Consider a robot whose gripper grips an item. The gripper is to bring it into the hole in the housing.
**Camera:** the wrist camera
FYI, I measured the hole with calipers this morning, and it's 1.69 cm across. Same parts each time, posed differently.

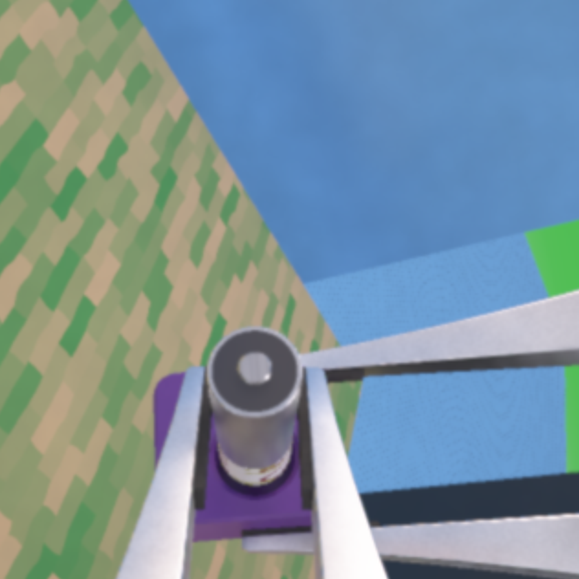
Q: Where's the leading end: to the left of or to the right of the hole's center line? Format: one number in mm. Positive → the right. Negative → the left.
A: 0.0

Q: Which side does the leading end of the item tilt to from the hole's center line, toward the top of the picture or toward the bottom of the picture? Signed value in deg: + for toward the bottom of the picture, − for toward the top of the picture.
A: 0.0

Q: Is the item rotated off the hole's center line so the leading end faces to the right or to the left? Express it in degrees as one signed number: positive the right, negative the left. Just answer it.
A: 0.0

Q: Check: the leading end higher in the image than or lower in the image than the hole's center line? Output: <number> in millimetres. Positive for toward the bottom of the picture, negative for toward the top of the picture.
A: 0.0
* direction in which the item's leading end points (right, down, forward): [-0.02, 0.36, 0.93]

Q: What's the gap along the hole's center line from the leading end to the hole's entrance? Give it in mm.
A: Unclear when looking along the axis: probably 0 to 11 mm. A side view would help.

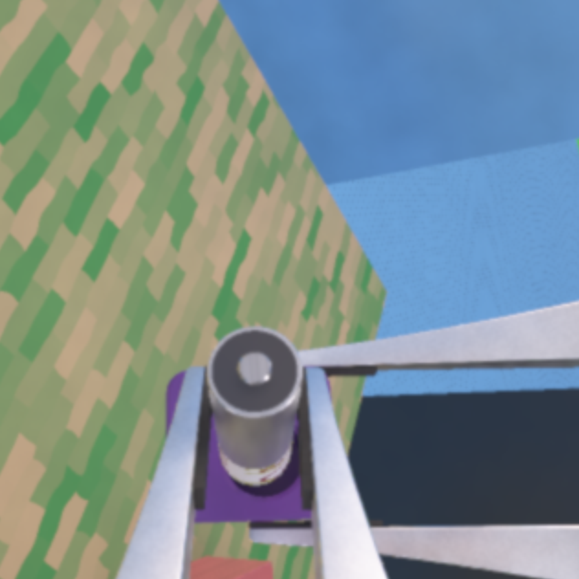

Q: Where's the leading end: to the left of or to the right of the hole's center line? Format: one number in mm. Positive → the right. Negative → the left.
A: -1.7

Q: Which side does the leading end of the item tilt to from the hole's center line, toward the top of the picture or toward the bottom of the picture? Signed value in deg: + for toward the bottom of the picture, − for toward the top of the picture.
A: 8.6

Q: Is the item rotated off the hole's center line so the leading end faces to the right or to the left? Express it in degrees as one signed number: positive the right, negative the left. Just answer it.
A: -1.2

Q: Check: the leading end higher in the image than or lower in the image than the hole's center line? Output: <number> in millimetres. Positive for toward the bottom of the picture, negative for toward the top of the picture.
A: -0.7
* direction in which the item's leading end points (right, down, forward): [-0.02, 0.36, 0.93]

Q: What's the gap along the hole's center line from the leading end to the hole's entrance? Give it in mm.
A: Unclear when looking along the axis: probably 0 to 16 mm. A side view would help.

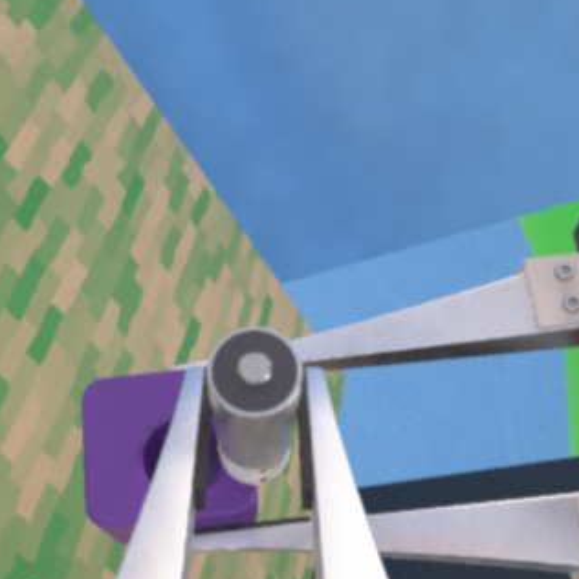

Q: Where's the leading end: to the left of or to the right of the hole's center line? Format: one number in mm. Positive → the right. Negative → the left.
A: 15.4

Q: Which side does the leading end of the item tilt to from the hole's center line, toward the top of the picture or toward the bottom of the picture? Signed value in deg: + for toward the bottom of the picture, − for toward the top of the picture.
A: 0.0

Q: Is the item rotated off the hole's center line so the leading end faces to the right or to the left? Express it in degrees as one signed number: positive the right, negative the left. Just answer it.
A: -1.0

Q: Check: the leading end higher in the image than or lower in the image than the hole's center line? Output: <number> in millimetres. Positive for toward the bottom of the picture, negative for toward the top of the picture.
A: 0.4
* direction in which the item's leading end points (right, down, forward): [-0.02, 0.36, 0.93]

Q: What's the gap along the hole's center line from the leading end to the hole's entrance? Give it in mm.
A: Unclear when looking along the axis: probably 0 to 14 mm. A side view would help.
